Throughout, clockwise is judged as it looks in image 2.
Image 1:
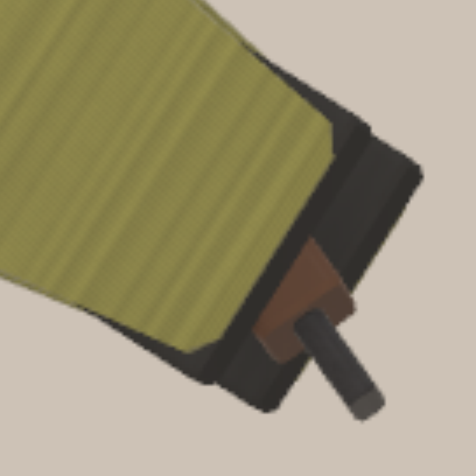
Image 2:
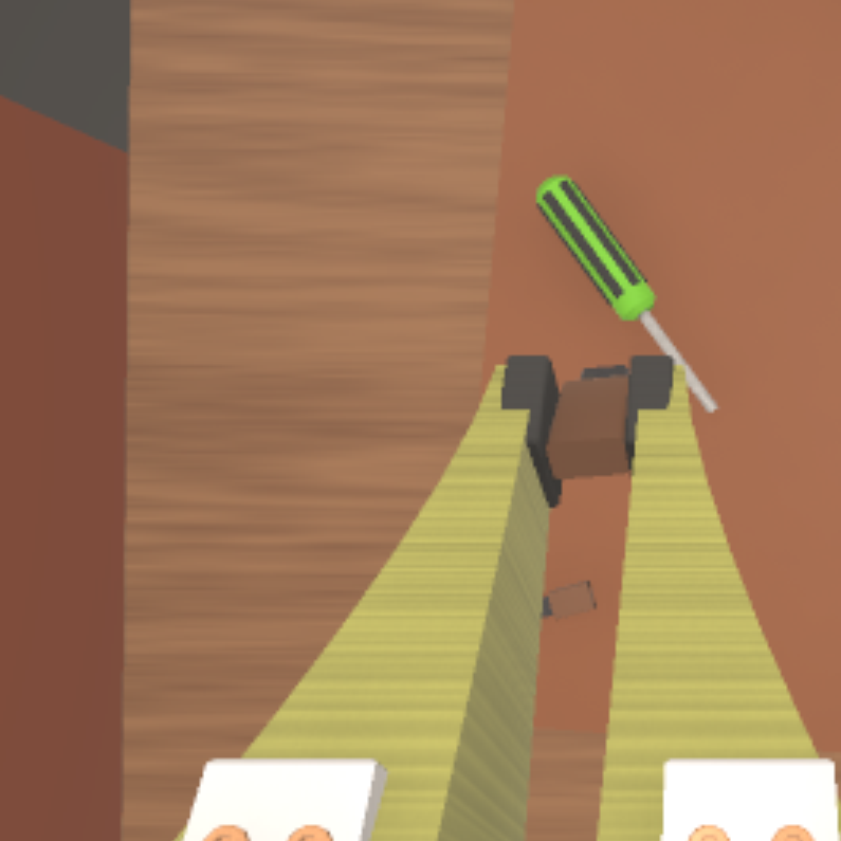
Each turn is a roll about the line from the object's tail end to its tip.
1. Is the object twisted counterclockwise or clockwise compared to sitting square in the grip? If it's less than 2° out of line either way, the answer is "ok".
counterclockwise
